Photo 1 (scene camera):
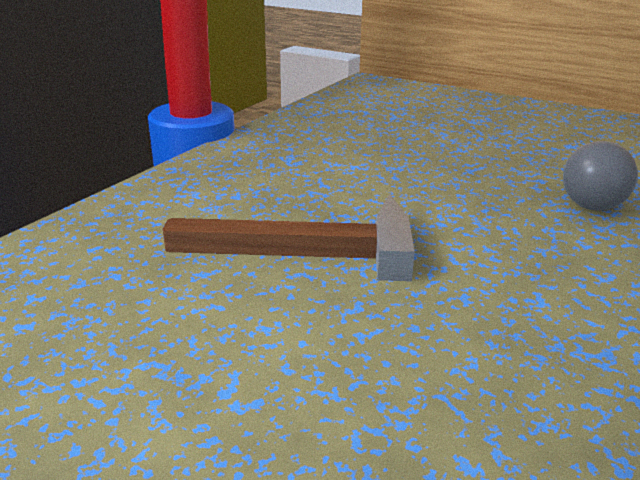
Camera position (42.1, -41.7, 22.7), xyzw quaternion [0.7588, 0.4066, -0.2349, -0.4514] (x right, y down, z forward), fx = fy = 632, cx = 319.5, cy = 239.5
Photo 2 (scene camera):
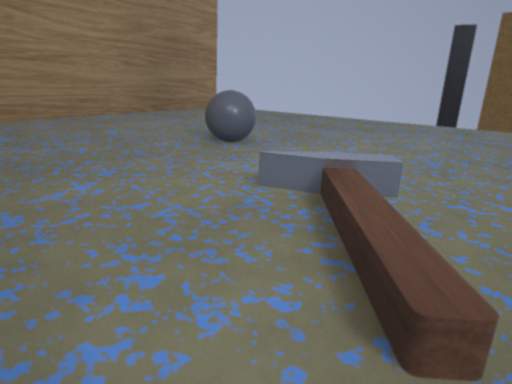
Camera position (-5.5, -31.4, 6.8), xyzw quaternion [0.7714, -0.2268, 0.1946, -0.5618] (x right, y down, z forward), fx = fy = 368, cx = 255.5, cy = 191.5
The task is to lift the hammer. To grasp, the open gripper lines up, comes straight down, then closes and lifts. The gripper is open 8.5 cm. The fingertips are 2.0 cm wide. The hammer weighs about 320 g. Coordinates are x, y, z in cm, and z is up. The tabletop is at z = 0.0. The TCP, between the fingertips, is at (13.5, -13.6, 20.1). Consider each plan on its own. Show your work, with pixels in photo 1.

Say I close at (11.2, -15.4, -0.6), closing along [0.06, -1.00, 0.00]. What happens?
Open fingertips: (333, 271) and (419, 236)
Their height above the table: -0.6 cm
Way in: a finger hits the table at (323, 260).
Answer: A finger hits the table on the way in.

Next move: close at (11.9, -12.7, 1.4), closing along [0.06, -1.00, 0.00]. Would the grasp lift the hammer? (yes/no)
Open fingertips: (370, 240) and (453, 208)
Their height above the table: 1.4 cm
Way in: a finger hits the hammer at (378, 235).
Answer: no

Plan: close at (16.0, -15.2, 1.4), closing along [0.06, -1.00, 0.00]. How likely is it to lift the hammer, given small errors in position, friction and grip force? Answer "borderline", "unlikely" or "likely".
Open fingertips: (379, 276) and (469, 238)
Their height above the table: 1.4 cm
Way in: clear.
The fingers overlap it by 0.9 cm from their tips.
They only catch its edge, so the first finger pushes it aside.
Answer: unlikely
